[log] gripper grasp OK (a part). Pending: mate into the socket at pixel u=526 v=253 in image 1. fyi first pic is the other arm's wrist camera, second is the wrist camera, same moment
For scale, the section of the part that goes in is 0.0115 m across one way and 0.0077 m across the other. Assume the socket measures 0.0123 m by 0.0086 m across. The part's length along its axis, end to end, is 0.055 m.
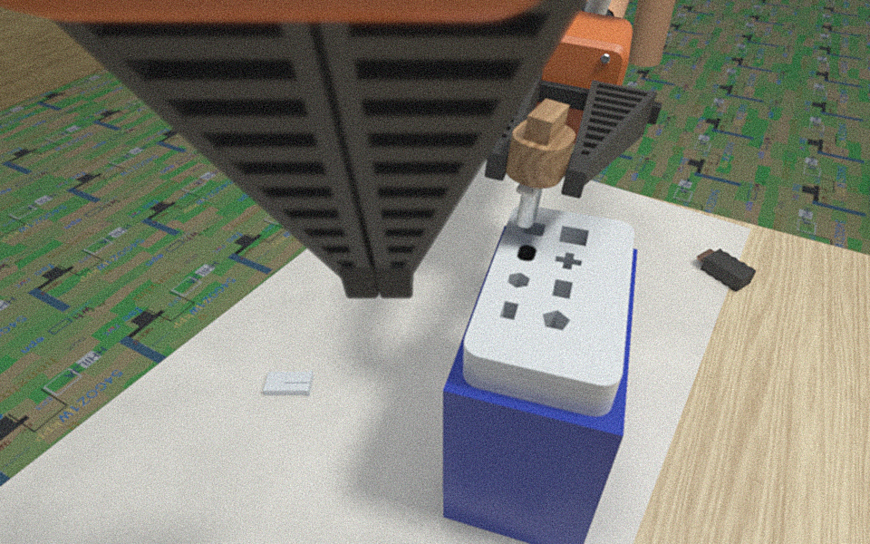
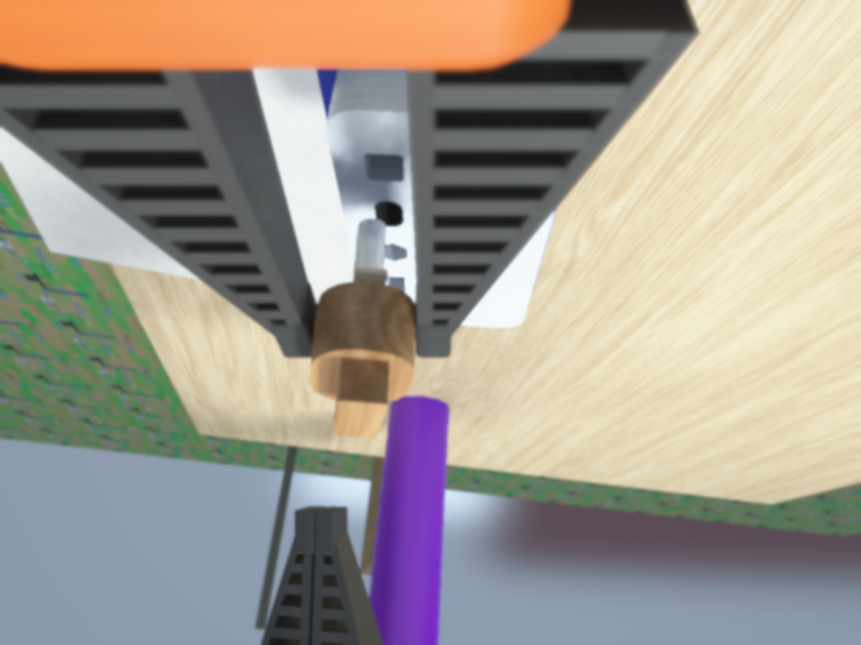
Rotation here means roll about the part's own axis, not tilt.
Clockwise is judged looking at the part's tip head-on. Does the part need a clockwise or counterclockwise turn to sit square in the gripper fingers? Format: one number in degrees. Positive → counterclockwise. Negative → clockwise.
-11
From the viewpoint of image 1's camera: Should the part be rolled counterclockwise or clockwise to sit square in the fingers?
counterclockwise
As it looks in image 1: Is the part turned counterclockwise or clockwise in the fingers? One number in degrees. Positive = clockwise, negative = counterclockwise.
11
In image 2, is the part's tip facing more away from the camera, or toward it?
away
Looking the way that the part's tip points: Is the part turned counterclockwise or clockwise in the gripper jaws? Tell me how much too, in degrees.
clockwise, 11°
